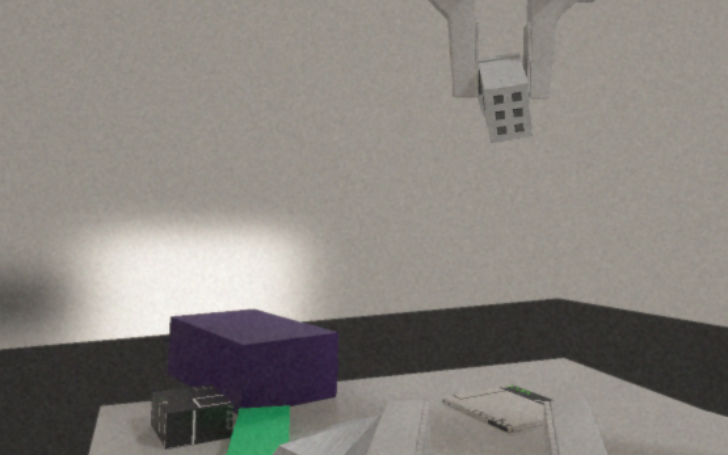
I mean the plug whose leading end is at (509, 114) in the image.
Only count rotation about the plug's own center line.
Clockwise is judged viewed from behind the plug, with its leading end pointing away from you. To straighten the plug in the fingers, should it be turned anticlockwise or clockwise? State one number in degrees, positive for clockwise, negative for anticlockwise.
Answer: -9
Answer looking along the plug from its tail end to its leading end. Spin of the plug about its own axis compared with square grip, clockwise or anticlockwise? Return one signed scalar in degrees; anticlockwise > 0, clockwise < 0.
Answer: -9
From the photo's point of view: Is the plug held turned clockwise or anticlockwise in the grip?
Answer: Anticlockwise
